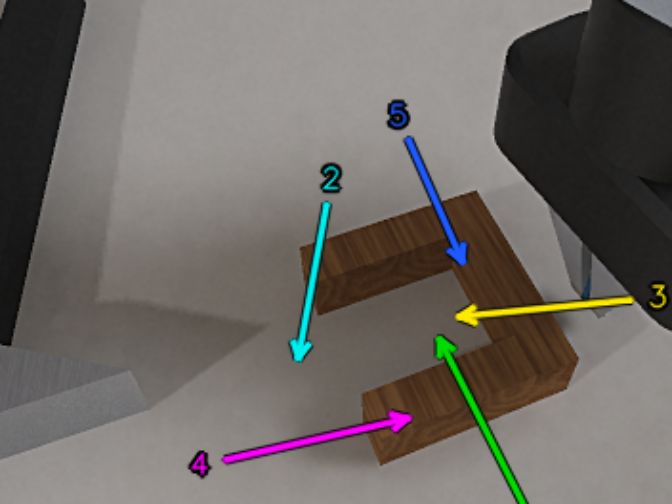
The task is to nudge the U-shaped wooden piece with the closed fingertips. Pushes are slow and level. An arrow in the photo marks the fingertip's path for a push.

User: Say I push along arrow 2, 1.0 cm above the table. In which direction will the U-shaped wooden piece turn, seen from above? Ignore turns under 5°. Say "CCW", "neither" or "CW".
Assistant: CCW
